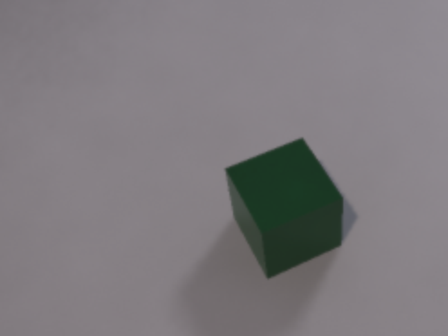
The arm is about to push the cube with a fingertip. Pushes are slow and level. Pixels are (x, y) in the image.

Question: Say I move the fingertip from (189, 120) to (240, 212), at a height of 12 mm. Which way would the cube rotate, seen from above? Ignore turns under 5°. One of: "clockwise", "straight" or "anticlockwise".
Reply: anticlockwise
